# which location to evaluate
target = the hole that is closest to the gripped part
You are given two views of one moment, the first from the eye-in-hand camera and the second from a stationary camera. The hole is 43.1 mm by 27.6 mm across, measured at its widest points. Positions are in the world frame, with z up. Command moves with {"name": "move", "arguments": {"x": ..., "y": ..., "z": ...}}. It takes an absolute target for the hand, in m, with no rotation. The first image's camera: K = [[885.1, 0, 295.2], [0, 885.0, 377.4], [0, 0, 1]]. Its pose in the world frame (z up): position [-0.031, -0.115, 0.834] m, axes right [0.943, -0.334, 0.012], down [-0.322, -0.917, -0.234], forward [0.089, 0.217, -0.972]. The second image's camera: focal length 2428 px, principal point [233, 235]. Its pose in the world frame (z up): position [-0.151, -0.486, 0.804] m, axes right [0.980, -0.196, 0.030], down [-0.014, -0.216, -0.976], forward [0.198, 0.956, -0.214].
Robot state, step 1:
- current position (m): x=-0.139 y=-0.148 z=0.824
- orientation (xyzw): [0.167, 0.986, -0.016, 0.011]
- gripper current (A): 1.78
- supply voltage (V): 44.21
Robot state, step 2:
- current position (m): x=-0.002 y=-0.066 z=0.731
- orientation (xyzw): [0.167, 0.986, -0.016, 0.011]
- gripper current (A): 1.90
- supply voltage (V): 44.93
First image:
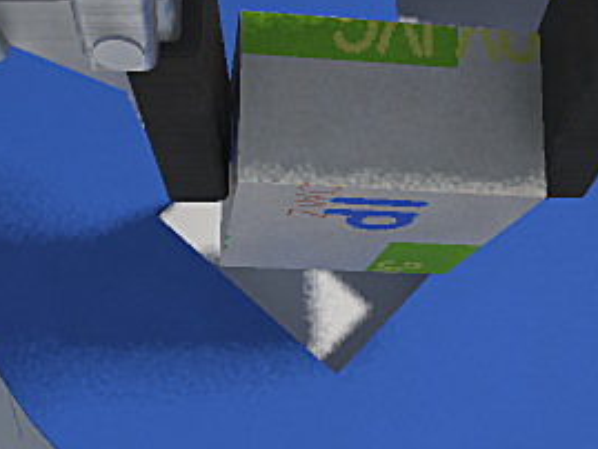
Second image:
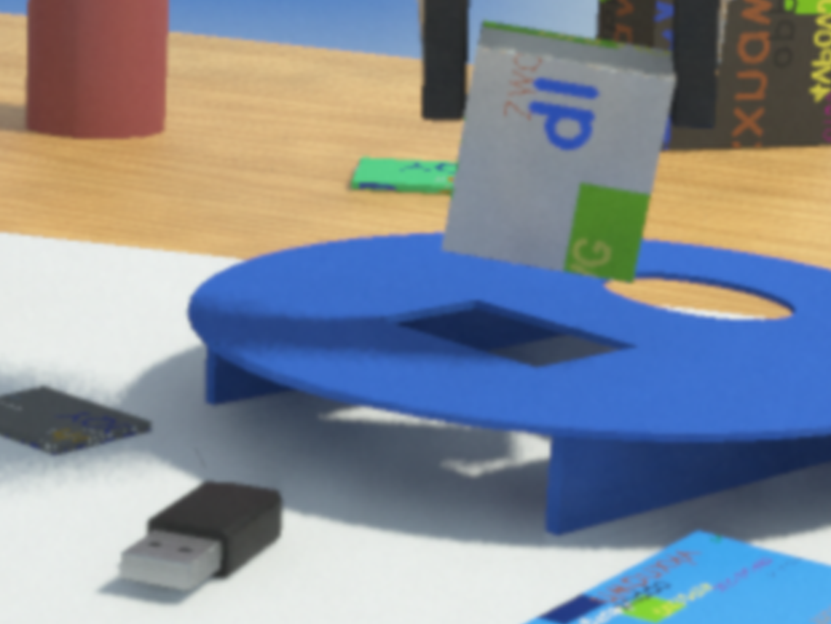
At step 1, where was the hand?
x=-0.139 y=-0.148 z=0.824
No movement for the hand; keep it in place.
{"name": "move", "arguments": {"x": -0.002, "y": -0.066, "z": 0.731}}
